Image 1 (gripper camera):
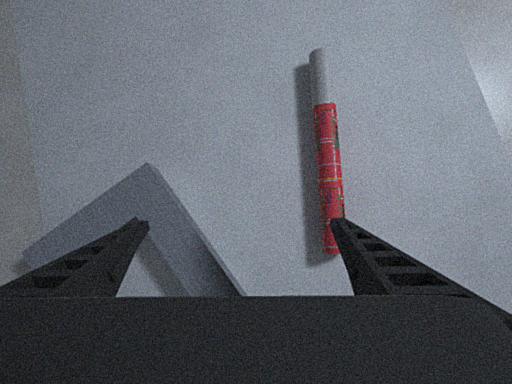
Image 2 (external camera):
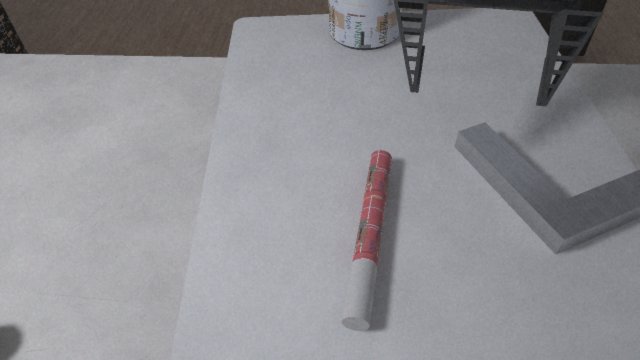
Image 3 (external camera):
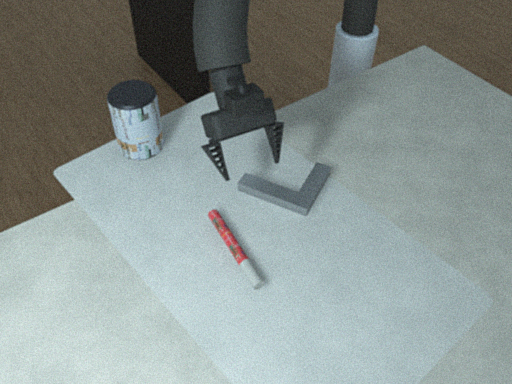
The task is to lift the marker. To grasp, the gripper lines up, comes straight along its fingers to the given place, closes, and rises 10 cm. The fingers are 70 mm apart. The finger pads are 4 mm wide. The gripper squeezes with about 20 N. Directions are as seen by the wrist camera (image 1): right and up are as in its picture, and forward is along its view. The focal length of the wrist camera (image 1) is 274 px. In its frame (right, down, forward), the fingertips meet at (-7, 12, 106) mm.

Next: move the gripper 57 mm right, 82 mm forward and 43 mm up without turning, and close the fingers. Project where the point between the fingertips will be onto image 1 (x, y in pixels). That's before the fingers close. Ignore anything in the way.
(329, 146)

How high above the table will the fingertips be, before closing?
8 mm

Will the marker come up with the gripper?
Yes.
